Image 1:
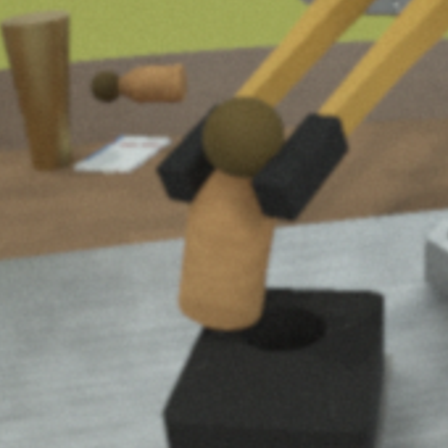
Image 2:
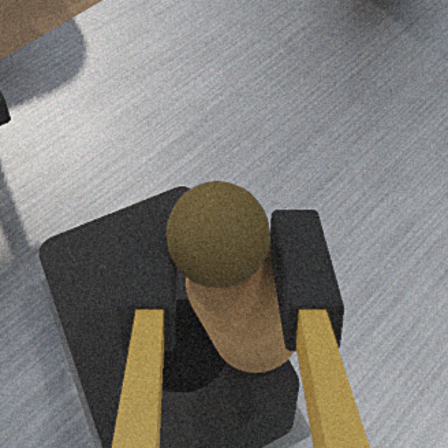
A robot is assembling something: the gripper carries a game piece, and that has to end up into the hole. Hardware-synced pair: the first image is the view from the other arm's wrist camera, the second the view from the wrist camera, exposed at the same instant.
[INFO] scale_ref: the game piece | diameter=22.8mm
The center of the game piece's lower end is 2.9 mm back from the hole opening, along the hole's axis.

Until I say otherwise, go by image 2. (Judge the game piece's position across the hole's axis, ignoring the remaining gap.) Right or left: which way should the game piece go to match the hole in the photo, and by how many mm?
Left, 18.5 mm
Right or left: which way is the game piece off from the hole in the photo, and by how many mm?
Right, 18.5 mm
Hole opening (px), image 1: [282, 328]
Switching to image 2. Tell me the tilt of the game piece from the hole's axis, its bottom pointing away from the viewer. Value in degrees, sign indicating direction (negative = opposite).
5
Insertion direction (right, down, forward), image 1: [0.01, 0.90, 0.44]
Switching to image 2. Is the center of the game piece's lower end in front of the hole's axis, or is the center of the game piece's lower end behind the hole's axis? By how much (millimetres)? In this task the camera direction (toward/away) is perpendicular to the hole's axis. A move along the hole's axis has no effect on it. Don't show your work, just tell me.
Behind, 3.0 mm
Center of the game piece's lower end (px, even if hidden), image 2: [256, 324]
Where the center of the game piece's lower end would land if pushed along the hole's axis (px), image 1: [220, 316]
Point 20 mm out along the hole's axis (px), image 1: [278, 260]
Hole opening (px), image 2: [182, 343]
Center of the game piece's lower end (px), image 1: [219, 307]
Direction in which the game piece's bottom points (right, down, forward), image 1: [-0.20, 0.88, 0.44]
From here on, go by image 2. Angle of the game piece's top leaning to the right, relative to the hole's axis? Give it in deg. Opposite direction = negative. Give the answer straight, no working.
-10
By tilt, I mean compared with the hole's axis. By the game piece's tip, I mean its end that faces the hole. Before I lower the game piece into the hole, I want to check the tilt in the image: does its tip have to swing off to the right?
No
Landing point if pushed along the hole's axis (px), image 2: [256, 330]
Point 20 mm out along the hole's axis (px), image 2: [178, 304]
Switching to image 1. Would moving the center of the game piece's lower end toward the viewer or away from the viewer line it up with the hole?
Toward
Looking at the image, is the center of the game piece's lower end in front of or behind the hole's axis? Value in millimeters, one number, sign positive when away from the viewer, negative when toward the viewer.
9.0
